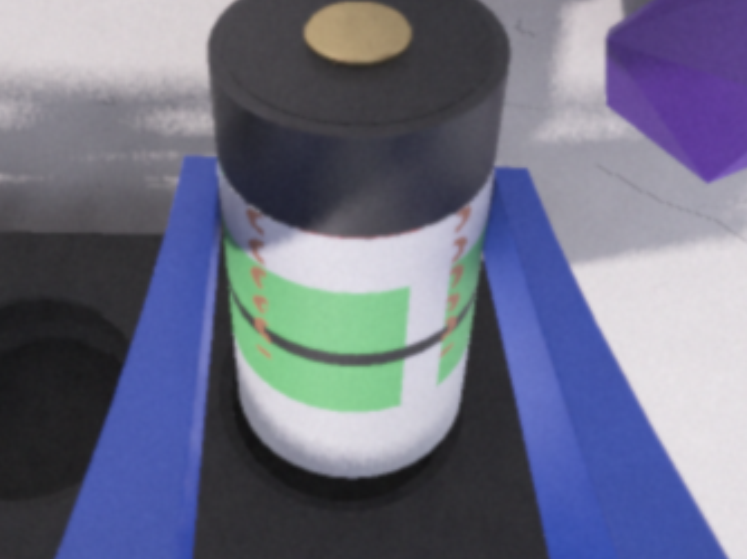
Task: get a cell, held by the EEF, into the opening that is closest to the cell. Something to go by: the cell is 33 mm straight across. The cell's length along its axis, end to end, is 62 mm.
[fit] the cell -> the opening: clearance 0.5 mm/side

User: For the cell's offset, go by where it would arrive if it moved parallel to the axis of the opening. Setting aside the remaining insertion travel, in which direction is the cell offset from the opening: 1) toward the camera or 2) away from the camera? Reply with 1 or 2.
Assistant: 1

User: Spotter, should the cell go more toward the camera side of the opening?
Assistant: No

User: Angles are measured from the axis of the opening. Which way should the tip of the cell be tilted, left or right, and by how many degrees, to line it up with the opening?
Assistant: Left, 6 degrees

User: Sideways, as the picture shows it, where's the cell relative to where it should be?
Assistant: Too far right

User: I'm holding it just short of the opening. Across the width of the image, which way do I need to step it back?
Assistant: To the left.

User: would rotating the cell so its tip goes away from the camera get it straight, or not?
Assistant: yes

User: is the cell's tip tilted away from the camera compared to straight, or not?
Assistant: no
